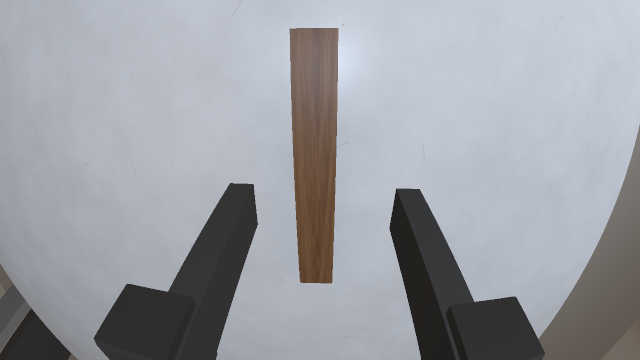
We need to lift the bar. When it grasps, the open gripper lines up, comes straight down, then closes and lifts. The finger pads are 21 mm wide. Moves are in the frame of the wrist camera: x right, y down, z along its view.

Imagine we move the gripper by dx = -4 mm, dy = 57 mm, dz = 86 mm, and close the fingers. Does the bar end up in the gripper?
Yes.

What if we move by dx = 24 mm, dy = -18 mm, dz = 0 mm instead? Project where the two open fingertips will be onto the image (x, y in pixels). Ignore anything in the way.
[310, 165] and [442, 169]

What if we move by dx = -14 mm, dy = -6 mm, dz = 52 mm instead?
[252, 188] and [350, 191]

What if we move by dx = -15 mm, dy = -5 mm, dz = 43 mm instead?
[247, 190] and [350, 193]

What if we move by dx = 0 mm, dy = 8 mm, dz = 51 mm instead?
[273, 210] and [372, 213]

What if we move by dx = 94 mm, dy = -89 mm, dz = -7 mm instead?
[450, 24] and [541, 46]

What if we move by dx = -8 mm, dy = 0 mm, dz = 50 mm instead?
[260, 197] and [360, 201]

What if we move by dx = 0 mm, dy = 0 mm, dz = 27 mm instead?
[266, 200] and [380, 204]

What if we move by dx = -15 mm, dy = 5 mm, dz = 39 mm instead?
[245, 208] and [350, 212]
